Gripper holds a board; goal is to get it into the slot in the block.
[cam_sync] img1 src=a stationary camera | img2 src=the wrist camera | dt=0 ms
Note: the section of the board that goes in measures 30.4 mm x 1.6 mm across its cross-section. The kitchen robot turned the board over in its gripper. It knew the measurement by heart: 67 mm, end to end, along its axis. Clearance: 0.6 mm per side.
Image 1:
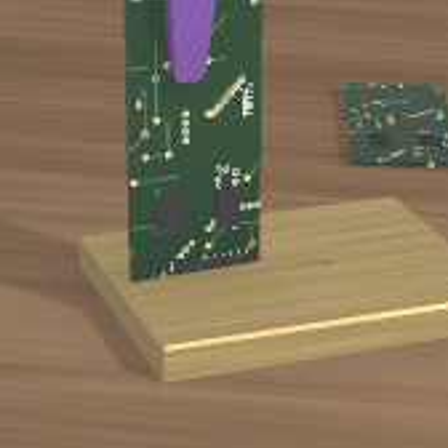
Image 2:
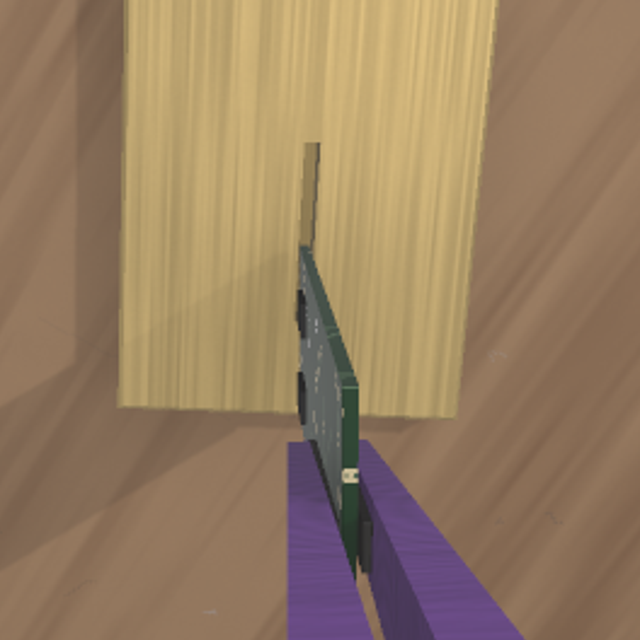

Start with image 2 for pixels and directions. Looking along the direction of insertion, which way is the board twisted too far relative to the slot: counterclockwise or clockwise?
counterclockwise
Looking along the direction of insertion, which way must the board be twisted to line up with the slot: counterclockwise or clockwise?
clockwise
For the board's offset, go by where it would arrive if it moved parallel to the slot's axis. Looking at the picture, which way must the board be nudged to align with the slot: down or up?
Up
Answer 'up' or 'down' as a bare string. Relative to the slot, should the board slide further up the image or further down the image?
up
